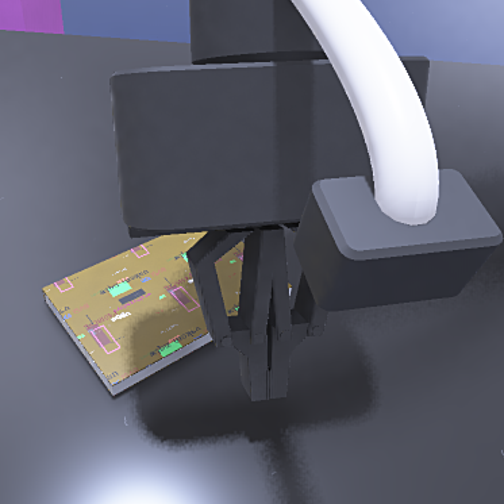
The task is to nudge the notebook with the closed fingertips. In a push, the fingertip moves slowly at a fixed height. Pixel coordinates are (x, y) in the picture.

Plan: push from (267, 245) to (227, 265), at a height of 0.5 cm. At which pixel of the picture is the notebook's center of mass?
(168, 293)

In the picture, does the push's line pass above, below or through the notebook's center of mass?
Through it

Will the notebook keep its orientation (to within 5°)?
Yes.
